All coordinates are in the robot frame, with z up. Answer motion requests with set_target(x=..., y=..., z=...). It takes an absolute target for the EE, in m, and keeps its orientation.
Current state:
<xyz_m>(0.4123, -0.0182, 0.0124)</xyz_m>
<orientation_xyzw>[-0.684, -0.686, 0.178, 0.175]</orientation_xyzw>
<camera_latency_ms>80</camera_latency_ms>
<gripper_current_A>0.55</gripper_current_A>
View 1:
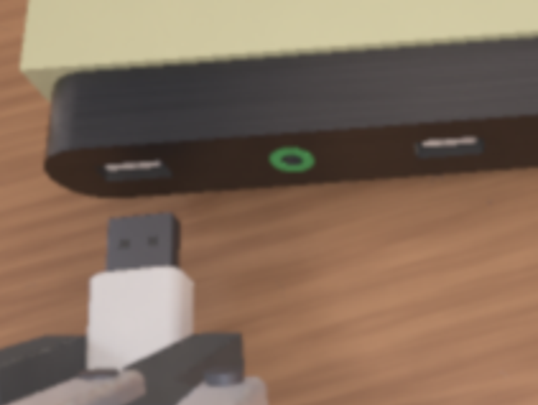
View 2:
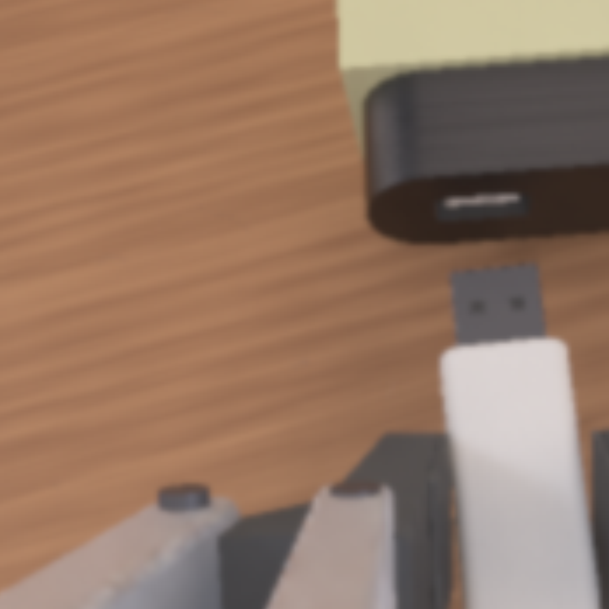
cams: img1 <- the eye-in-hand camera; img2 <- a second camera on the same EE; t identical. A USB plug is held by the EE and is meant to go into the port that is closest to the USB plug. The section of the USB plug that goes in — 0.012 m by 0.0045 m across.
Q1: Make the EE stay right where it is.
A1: set_target(x=0.4123, y=-0.0182, z=0.0124)
